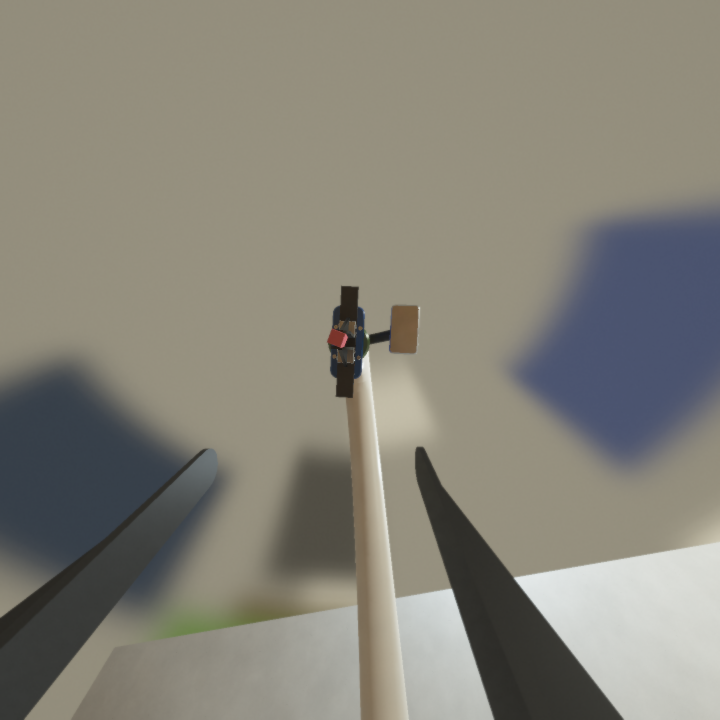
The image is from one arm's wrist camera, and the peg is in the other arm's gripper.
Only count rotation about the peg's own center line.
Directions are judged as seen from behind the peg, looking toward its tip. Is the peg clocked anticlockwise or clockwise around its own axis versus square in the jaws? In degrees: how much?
anticlockwise, 17.9 deg
